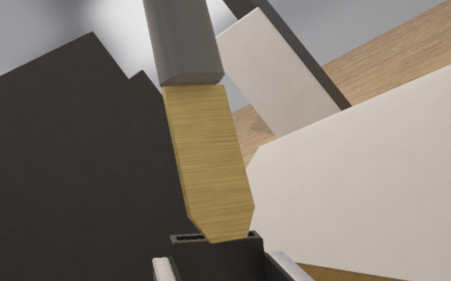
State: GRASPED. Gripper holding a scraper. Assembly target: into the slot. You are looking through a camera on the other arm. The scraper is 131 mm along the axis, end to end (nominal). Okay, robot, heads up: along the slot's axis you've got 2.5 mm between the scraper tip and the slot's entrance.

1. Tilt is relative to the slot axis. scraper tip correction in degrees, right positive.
-8
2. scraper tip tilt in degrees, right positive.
8
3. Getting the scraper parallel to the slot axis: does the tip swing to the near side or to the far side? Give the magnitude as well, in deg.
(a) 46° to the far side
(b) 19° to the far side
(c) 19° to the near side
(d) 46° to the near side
b
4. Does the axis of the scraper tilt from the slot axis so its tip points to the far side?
no
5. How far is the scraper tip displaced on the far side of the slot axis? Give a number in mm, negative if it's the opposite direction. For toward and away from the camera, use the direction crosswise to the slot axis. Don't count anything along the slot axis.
-8.6
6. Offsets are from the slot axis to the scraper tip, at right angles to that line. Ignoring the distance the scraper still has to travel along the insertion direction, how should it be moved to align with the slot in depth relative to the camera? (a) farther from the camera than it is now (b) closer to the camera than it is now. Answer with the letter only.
a
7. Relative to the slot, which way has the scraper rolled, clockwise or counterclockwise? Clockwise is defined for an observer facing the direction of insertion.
counterclockwise
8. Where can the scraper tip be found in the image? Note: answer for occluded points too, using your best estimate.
(228, 240)
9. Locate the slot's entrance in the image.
(214, 236)
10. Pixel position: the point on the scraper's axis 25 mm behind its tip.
(208, 153)
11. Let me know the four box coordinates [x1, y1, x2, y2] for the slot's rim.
[175, 231, 255, 240]
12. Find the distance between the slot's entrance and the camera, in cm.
14.2 cm
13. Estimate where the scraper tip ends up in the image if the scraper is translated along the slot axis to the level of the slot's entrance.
(229, 249)
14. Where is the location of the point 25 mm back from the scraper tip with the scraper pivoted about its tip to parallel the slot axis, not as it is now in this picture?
(221, 153)
